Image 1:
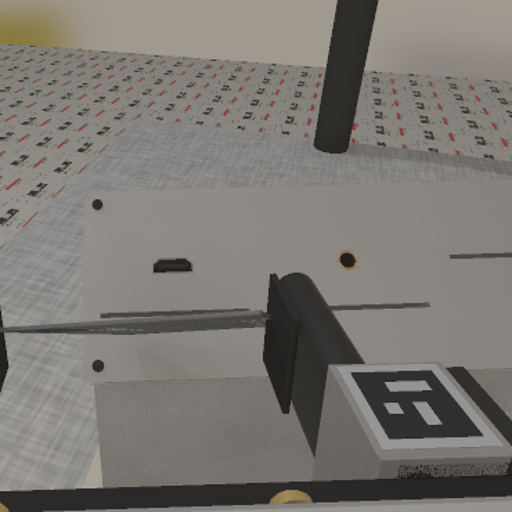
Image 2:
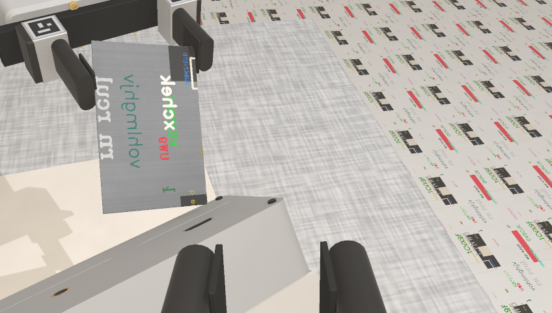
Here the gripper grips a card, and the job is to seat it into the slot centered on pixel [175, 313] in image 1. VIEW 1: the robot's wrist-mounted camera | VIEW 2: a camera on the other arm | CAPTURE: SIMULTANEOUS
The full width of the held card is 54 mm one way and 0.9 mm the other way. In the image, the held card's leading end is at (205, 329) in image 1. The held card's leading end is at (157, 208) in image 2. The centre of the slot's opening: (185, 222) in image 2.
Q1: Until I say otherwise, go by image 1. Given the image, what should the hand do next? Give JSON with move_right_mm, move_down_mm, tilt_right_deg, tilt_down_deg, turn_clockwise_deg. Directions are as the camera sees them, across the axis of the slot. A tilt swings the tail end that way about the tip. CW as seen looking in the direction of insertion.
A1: {"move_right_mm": -9.2, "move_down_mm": -6.8, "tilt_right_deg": 19, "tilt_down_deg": -5, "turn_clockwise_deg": 0}
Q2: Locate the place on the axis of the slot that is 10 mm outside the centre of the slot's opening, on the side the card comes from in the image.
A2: (177, 309)
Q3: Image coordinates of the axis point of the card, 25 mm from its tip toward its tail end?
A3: (188, 327)
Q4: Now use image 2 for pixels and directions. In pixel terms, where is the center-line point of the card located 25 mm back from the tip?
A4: (154, 160)
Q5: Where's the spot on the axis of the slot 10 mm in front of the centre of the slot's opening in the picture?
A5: (178, 204)
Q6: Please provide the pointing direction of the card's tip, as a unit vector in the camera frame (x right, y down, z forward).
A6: [0.09, 0.99, -0.08]
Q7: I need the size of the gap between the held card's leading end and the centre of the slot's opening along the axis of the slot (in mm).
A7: 11.1
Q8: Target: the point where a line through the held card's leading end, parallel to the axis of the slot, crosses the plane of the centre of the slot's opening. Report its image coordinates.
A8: (165, 228)
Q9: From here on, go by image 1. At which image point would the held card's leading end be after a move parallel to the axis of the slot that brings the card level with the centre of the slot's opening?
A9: (201, 332)
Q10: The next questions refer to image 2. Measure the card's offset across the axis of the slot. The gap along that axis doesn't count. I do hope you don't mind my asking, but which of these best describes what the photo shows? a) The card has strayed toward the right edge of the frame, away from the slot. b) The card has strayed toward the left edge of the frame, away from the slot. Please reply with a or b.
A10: b
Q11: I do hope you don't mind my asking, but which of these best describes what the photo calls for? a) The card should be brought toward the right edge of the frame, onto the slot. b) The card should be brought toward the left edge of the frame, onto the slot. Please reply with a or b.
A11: a
